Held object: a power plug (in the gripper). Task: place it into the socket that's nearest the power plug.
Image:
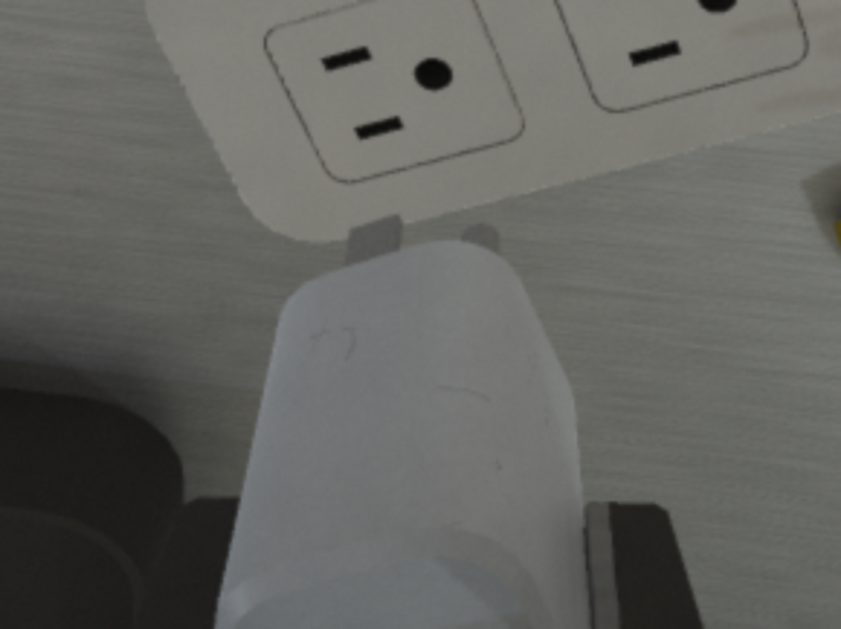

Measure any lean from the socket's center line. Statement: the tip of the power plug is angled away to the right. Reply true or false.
false

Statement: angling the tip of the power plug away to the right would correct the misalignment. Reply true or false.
true

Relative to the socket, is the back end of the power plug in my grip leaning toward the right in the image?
Yes

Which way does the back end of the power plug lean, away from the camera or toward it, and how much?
Toward the camera, 2 degrees.

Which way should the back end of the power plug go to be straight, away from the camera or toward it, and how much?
Away from the camera, 2 degrees.

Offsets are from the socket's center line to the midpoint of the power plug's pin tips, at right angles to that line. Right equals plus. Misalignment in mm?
9 mm

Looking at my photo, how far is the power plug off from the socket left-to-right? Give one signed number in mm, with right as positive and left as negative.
+9 mm

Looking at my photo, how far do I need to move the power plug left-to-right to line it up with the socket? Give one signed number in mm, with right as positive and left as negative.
-9 mm

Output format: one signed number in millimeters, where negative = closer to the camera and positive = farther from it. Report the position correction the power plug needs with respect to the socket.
-1

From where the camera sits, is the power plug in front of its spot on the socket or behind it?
behind

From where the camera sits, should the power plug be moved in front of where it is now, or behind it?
in front
